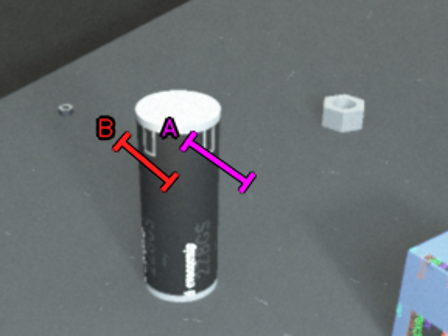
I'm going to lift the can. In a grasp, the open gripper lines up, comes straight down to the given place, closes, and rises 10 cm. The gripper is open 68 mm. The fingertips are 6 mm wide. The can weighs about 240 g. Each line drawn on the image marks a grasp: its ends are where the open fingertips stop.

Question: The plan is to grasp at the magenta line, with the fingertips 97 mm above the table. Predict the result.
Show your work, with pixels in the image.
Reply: Open fingertips: (188, 141) and (247, 182)
Way in: a finger hits the can at (179, 91).
Answer: A finger hits the can on the way in.
